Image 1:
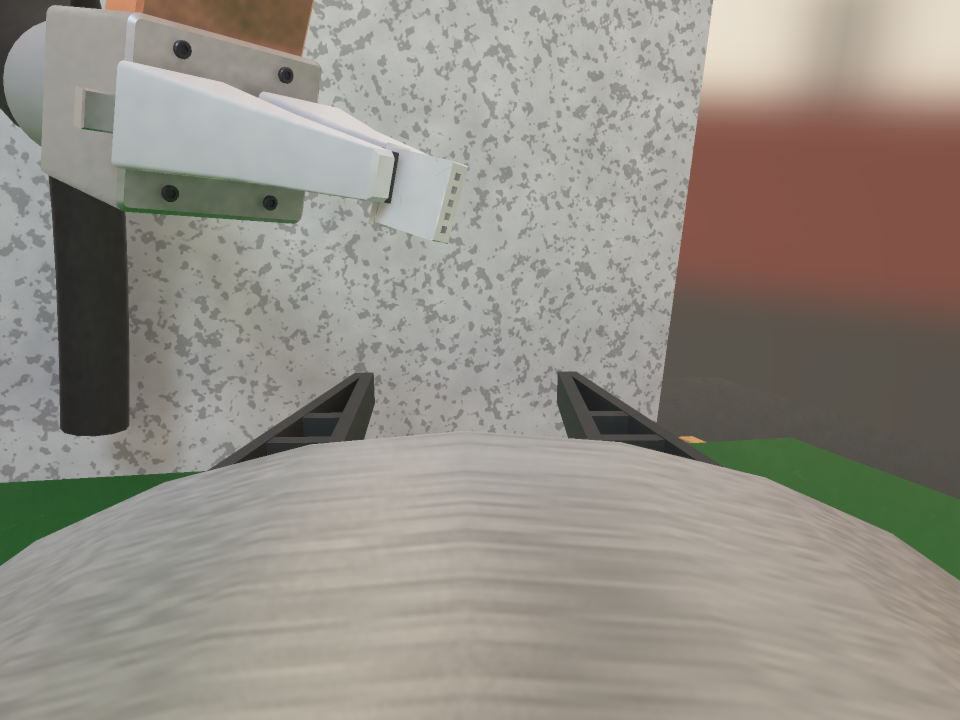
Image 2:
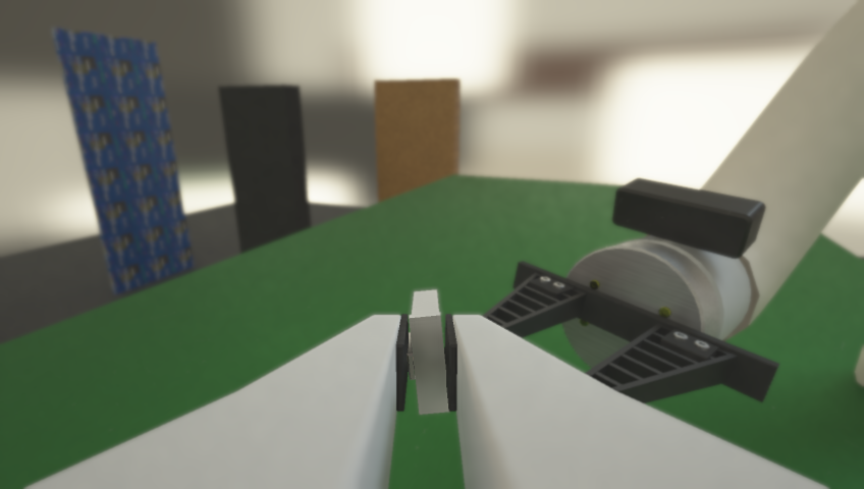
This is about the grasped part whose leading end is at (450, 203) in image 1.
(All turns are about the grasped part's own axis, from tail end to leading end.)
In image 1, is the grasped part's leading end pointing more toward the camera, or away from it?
Toward
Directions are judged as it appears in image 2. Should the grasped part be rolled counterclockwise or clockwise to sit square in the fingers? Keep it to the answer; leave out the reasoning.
Clockwise
